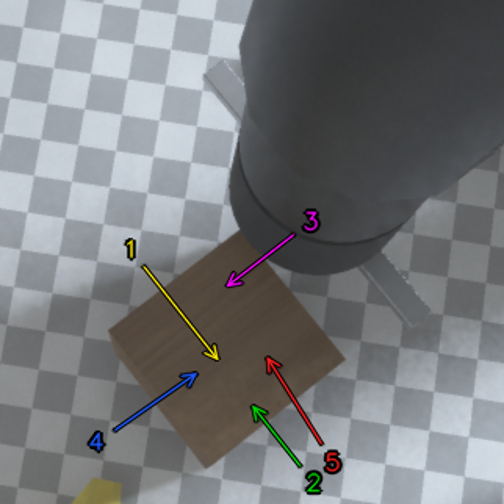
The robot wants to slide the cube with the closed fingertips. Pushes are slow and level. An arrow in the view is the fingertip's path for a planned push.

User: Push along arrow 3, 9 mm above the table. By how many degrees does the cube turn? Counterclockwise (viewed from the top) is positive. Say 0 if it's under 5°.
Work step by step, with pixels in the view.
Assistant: The push goes from [293, 234] to [227, 285].
In the view, it goes mostly left.
The center of mass is at [222, 355]. Projected to the push's height, it's at [219, 362].
The push's line passes above the center of mass.
Pushing left, above the center of mass, turns it counterclockwise.
Answer: 10
